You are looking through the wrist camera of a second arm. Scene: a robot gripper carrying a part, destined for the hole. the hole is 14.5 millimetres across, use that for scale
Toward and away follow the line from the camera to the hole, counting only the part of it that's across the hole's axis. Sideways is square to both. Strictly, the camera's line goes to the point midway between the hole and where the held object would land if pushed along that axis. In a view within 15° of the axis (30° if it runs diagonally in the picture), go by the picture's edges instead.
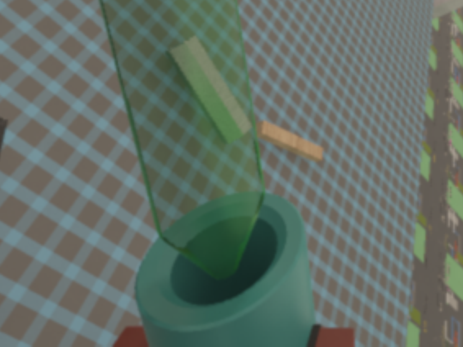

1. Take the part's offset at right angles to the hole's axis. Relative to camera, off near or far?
Near
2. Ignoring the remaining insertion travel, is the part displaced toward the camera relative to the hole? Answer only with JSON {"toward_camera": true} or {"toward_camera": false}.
{"toward_camera": true}
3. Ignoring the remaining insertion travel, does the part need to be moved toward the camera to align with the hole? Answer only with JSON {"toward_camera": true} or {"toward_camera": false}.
{"toward_camera": false}
